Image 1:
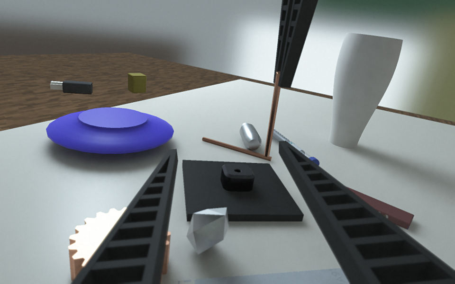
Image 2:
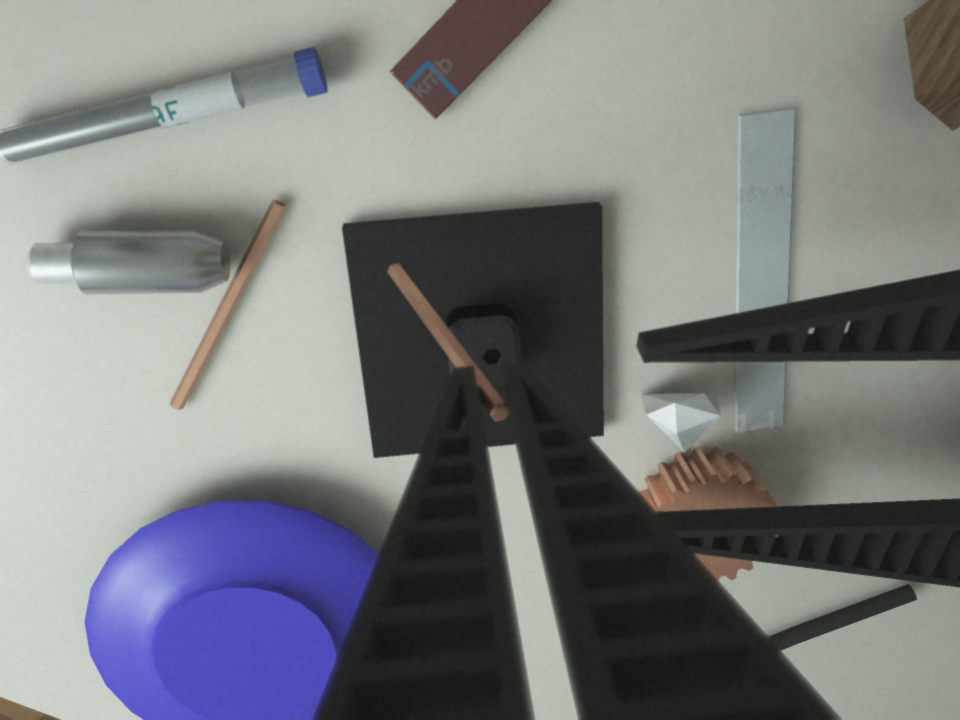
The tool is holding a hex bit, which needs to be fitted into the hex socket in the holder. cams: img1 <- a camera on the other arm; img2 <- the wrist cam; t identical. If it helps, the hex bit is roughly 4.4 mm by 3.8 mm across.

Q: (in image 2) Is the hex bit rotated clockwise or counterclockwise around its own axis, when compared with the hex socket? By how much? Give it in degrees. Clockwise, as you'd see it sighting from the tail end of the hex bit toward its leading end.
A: Clockwise, 1°
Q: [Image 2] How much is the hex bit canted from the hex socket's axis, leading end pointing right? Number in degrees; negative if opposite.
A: -17
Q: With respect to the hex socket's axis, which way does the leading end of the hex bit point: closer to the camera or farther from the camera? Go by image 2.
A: Closer
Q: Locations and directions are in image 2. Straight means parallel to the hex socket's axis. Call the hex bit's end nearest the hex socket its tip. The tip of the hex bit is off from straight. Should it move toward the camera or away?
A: away
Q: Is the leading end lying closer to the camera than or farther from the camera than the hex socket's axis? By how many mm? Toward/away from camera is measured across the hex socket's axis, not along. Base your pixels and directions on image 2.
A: Closer, 29.3 mm
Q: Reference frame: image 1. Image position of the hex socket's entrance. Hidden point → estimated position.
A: (237, 170)
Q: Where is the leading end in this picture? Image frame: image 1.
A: (266, 155)
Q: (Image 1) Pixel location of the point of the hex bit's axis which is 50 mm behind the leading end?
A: (275, 102)
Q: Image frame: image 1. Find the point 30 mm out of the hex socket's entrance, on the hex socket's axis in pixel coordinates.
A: (244, 130)
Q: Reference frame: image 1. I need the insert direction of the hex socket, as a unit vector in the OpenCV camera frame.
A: [-0.13, 0.92, 0.37]
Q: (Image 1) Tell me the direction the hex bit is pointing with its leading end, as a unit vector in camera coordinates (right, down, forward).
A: [-0.03, 0.76, 0.65]
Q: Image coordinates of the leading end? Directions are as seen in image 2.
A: (394, 270)
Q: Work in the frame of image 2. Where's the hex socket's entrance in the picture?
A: (492, 357)
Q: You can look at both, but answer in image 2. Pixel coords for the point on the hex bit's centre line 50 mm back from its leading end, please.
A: (460, 358)
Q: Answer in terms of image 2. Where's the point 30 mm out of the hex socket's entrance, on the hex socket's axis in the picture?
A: (503, 403)
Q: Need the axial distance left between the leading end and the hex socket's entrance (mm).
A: 1.6 mm
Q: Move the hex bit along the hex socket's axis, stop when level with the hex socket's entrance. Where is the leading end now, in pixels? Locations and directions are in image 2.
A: (395, 268)
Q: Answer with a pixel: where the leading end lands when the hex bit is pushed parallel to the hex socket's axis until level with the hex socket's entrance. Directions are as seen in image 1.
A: (266, 157)
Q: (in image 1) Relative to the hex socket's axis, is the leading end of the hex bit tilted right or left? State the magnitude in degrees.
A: Right, 2°
